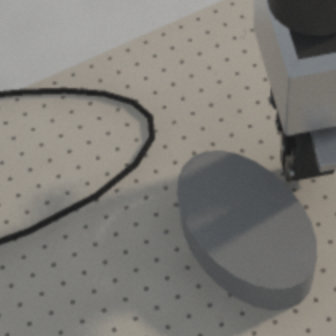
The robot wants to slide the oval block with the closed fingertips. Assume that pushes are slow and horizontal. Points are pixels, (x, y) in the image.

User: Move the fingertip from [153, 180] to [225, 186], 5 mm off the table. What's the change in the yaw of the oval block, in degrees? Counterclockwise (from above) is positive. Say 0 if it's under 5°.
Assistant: -23

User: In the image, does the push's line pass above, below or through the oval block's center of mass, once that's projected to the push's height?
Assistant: Above it

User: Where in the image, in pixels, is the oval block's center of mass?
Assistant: [245, 228]

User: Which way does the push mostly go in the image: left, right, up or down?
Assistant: right
